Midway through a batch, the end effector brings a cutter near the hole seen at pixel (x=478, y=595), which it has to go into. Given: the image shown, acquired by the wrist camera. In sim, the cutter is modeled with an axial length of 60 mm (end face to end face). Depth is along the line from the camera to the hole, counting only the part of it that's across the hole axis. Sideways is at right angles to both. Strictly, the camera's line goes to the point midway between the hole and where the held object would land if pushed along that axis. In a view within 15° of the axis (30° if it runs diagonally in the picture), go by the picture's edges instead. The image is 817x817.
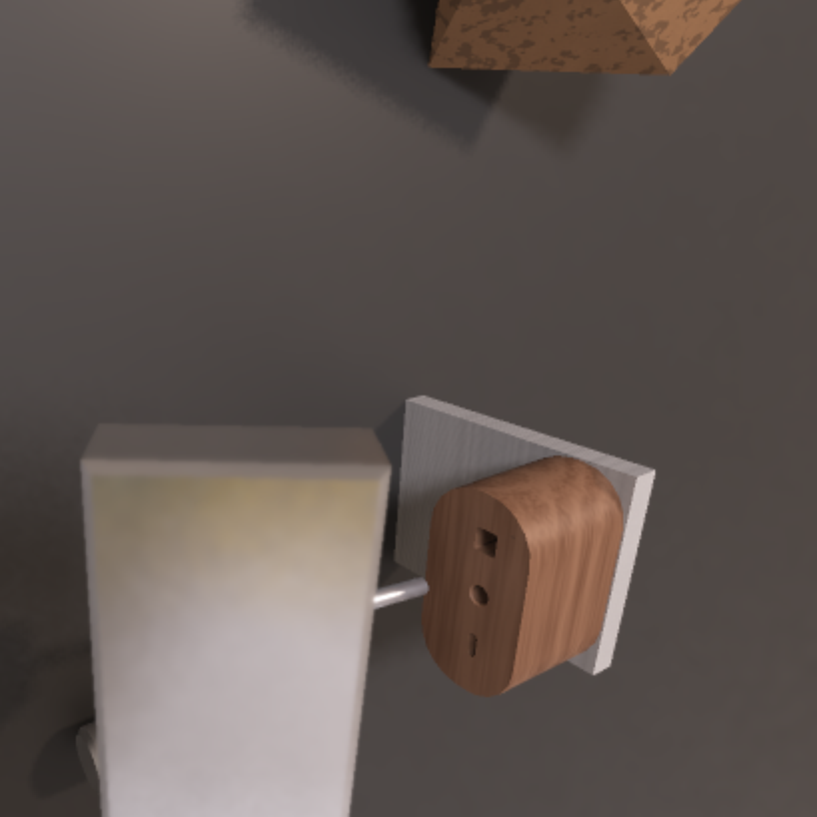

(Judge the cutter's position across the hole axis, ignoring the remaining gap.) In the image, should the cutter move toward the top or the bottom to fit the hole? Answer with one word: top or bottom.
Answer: bottom
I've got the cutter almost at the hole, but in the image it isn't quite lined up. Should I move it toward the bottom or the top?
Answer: bottom
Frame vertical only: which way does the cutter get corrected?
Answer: Toward the bottom
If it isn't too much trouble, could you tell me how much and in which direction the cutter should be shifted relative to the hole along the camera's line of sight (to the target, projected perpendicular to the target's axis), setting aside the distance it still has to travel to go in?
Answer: 6.7 mm toward the camera
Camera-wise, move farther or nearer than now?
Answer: Nearer
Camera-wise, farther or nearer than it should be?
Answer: Farther
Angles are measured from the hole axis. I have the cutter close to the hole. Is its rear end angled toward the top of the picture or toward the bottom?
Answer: Top
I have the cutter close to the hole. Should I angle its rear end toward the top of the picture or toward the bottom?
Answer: Bottom
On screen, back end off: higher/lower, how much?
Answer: Higher, 5.0°
